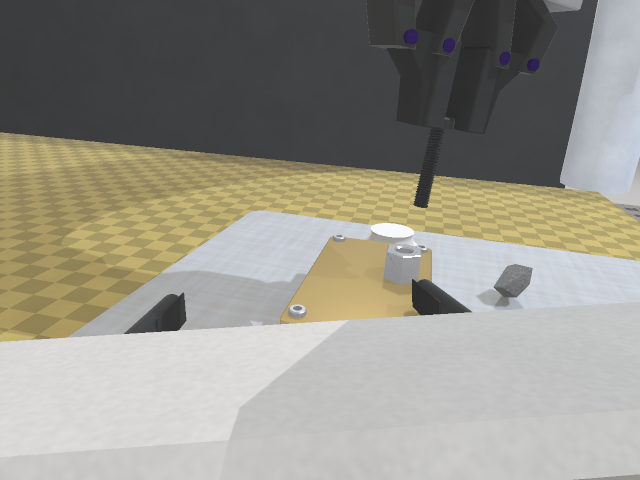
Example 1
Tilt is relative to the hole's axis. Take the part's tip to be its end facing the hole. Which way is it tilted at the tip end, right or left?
left
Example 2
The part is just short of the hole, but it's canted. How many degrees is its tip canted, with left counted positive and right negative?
+5°
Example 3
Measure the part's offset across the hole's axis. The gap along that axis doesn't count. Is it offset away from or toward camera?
Toward
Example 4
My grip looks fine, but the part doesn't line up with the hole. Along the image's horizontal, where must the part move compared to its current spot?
To the left of it.
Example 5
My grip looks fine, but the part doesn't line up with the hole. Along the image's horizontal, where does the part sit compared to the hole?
To the right of it.
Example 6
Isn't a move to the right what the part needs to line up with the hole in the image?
No
